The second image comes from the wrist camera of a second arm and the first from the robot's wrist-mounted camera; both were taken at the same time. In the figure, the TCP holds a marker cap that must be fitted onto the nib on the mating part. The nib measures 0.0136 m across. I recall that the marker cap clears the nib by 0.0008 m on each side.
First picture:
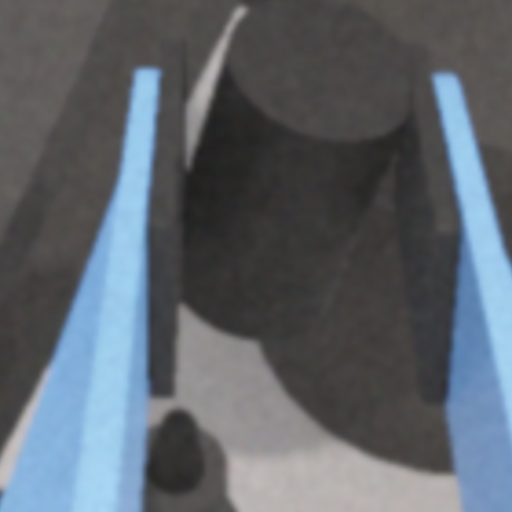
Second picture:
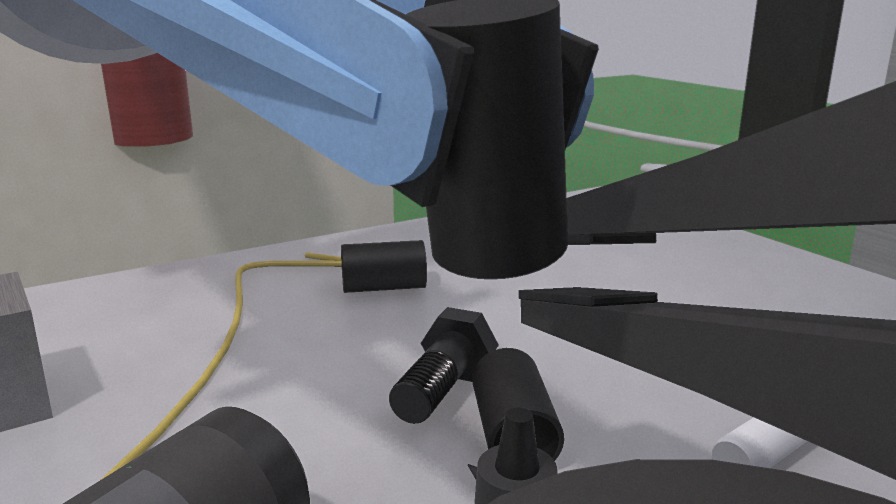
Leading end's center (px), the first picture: x=249, y=268
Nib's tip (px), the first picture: x=178, y=424
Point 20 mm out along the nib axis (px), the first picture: x=185, y=317
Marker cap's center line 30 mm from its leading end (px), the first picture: x=323, y=65
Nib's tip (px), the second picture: x=519, y=414
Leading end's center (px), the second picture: x=499, y=247
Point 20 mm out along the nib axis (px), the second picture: x=524, y=291
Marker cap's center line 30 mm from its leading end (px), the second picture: x=480, y=11
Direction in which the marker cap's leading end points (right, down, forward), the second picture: [0.10, 0.89, 0.45]
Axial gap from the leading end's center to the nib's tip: 28.3 mm
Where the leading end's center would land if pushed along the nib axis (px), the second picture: x=494, y=432
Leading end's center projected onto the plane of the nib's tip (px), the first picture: x=233, y=423

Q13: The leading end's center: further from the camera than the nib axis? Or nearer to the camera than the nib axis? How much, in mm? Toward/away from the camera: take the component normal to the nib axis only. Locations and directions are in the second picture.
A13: Nearer, 5.0 mm

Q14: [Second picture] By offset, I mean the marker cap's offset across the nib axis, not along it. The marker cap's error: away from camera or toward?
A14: Toward the camera.

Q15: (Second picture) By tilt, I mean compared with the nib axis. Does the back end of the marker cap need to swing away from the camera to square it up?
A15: Yes

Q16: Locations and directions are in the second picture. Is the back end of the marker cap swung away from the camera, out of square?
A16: No

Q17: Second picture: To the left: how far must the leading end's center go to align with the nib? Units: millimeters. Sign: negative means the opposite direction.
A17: -3.6

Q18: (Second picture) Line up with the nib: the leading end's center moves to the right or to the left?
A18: Right

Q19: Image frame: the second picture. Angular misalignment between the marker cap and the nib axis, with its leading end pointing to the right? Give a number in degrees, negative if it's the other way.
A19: 5.4

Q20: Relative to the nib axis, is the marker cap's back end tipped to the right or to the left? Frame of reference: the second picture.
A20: Left

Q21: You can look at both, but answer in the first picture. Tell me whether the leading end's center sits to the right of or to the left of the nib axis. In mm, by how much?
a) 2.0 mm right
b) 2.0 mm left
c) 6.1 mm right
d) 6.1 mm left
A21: c

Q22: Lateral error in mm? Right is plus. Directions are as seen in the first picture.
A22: 6.1 mm
